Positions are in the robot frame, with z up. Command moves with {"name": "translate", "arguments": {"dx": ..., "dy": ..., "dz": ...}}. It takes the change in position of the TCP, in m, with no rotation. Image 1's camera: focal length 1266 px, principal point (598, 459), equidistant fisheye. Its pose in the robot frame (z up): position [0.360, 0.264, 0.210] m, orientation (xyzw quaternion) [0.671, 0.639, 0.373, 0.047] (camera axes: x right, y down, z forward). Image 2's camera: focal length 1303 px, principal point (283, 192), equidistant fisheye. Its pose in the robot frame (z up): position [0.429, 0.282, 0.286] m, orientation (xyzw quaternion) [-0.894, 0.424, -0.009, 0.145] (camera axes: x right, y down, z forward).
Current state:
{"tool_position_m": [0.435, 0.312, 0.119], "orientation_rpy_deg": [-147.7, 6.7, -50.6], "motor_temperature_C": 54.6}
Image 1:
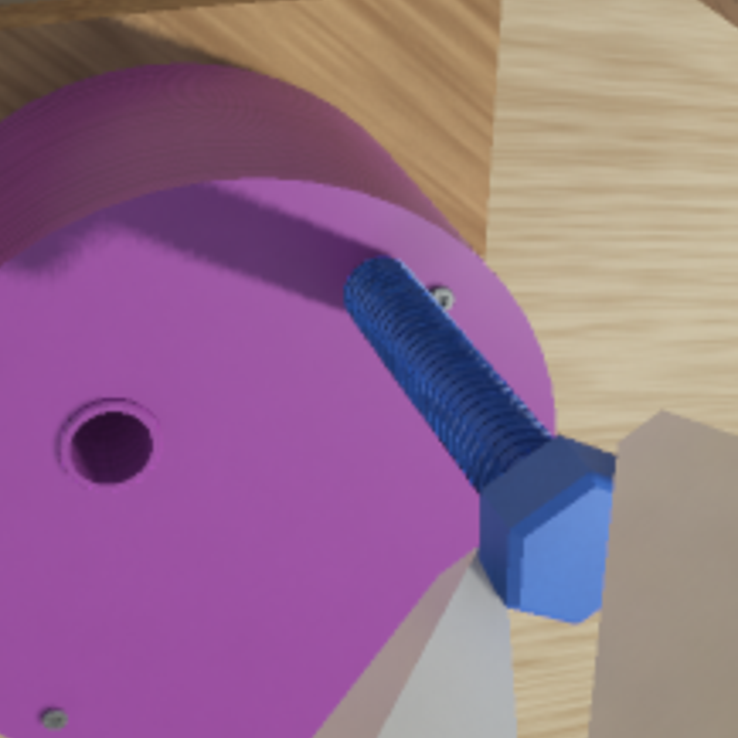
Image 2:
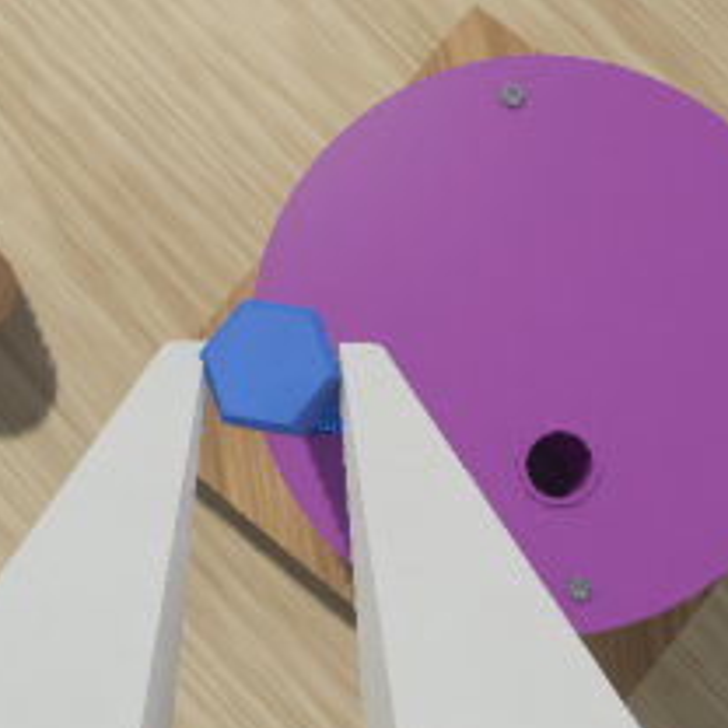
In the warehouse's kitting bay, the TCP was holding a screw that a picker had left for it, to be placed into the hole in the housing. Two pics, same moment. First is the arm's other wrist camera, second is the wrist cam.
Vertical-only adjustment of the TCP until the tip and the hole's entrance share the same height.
{"name": "translate", "arguments": {"dx": 0.000, "dy": 0.000, "dz": 0.000}}
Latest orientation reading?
[-147.7, 6.7, -50.6]
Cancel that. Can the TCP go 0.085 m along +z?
{"name": "translate", "arguments": {"dx": 0.000, "dy": 0.000, "dz": 0.085}}
